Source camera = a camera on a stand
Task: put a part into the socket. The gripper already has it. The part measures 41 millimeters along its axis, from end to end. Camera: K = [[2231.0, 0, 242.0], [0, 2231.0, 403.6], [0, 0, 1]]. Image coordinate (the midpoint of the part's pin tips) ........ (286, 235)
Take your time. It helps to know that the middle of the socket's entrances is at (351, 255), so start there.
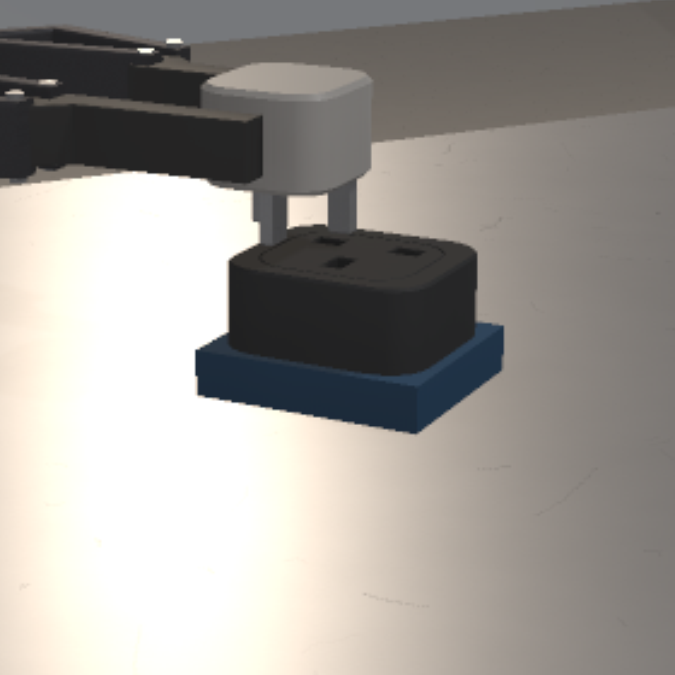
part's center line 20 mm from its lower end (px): (286, 158)
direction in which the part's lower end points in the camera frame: [0.00, 0.94, 0.33]
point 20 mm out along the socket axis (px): (352, 178)
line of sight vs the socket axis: 74°
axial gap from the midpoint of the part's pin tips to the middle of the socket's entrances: 3.8 mm
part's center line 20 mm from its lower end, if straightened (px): (286, 158)
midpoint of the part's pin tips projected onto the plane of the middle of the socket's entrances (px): (286, 249)
